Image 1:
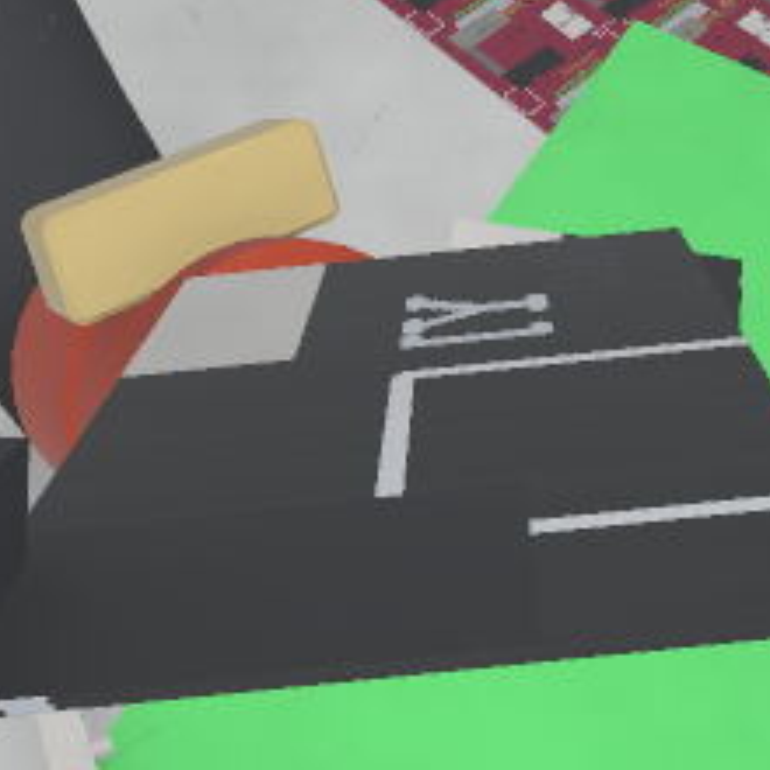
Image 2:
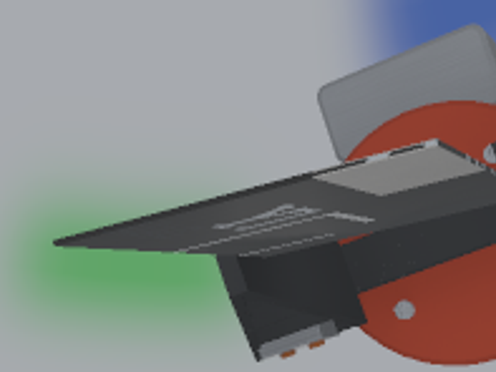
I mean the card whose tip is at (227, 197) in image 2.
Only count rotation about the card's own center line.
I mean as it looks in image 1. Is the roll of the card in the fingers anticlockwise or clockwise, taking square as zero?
anticlockwise
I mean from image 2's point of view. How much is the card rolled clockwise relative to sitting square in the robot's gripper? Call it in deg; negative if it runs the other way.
8
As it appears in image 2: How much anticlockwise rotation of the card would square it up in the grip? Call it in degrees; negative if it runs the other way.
8
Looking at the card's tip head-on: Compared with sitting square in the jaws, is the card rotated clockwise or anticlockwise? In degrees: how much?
8° clockwise
